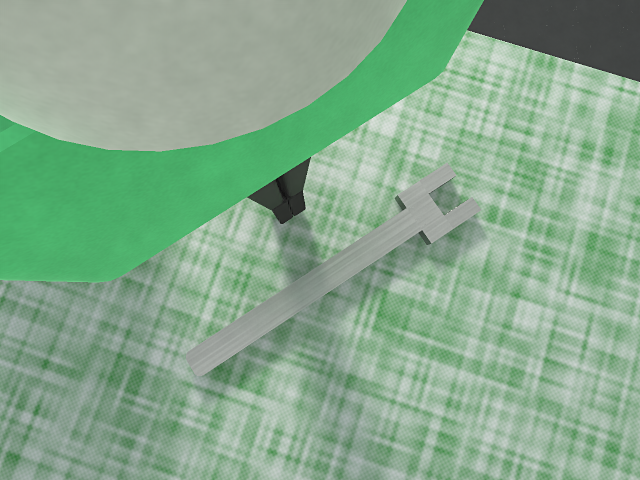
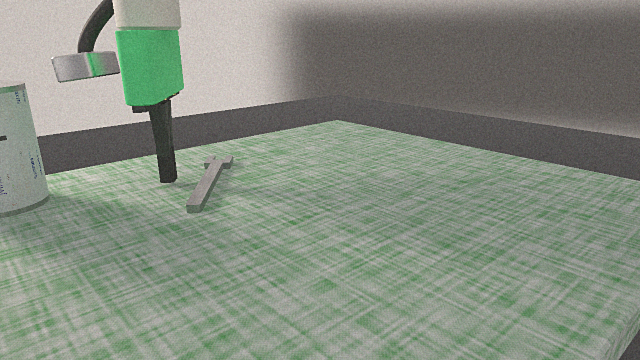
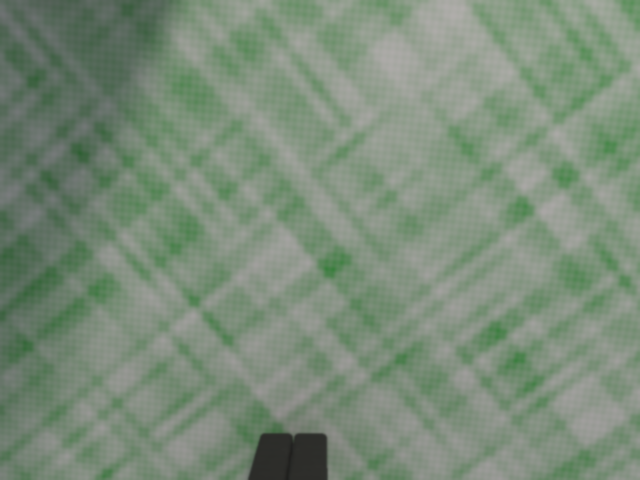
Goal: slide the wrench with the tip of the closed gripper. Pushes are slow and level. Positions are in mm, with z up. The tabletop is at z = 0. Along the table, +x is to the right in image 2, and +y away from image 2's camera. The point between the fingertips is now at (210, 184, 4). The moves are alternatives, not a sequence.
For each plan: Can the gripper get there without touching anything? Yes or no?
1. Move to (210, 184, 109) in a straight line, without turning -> Yes
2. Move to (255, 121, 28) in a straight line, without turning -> Yes
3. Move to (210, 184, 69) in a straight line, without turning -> Yes
